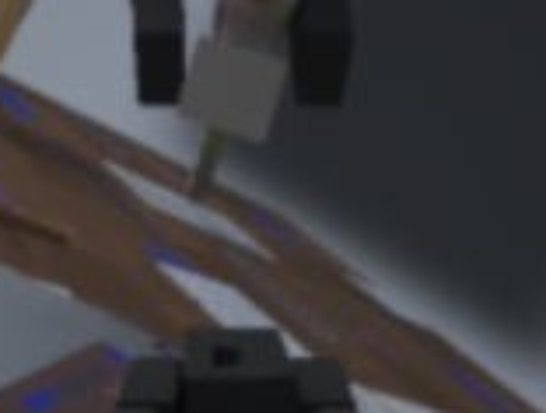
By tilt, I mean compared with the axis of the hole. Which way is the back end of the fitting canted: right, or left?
It's canted right.

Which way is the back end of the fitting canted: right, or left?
It's canted right.

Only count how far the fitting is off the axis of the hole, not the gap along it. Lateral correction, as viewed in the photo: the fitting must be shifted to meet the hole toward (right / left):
Right

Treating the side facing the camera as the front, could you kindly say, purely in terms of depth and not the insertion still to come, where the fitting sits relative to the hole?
Behind it

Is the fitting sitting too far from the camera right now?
Yes
